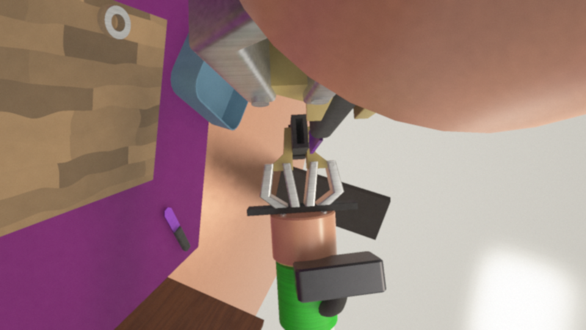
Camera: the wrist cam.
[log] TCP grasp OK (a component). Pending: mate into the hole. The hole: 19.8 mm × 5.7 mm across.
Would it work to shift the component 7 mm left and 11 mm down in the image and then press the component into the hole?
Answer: No. That move goes the wrong way. Shift the component 7 mm left and 11 mm up in the image. Then push it straight in.
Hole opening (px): (300, 131)
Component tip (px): (309, 144)
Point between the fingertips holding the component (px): (336, 99)
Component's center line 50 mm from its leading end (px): (317, 130)
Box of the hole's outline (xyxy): [295, 118, 304, 144]
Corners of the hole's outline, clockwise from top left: (295, 118), (302, 118), (304, 143), (297, 144)
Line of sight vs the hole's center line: 13°

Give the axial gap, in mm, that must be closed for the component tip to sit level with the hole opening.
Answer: Unclear when looking along the axis: roughly 0 to 11 mm. A side view would settle it.
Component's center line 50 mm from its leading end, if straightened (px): (317, 130)
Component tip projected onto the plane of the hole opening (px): (309, 145)
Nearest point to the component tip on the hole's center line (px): (300, 130)
